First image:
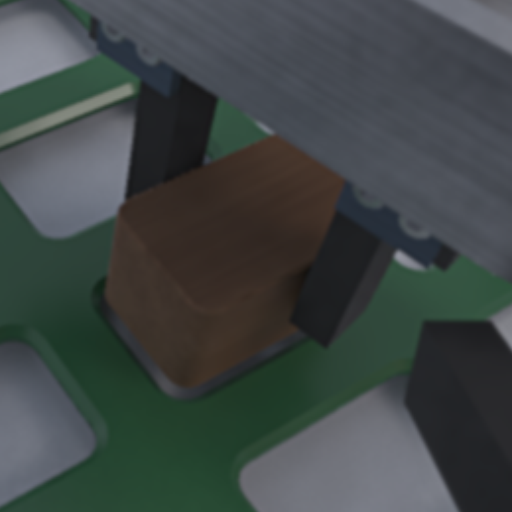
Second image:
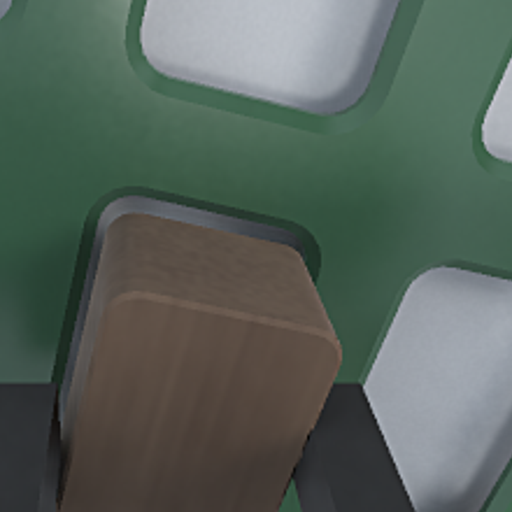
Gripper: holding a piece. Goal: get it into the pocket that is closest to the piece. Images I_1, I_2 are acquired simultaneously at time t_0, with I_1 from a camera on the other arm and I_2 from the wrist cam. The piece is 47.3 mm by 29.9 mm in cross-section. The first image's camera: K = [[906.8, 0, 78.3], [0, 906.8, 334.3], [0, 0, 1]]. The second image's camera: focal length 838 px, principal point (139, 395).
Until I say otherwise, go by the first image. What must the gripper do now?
It's lined up and straight, so guide it straight in.

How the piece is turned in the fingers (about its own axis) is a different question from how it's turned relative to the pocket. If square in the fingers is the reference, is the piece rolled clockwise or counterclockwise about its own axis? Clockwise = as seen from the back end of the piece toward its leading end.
Clockwise

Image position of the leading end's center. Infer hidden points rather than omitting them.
(228, 294)

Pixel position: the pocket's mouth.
(227, 296)

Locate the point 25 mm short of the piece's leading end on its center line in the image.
(254, 217)

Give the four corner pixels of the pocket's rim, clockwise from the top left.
(90, 291), (268, 205), (361, 301), (178, 403)

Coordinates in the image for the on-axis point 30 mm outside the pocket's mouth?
(258, 201)

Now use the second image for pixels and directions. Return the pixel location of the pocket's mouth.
(170, 361)

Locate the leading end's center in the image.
(172, 365)

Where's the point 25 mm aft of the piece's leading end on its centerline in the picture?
(181, 462)

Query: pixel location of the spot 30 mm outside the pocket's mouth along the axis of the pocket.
(179, 479)

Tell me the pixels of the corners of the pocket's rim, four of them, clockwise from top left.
(105, 192), (318, 240), (222, 495), (45, 463)

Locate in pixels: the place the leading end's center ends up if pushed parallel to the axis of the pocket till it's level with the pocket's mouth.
(171, 362)

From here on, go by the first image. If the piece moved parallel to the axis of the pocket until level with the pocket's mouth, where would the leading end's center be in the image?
(227, 297)

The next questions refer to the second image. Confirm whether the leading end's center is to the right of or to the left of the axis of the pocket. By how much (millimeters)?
Right, 0.2 mm
